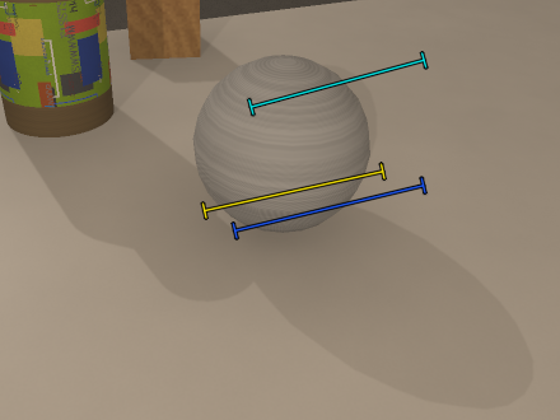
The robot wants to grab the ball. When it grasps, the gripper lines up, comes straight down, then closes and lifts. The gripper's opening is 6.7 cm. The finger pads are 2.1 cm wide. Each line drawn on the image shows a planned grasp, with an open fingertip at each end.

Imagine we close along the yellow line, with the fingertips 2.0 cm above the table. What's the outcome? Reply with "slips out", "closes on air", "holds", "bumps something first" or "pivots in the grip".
holds
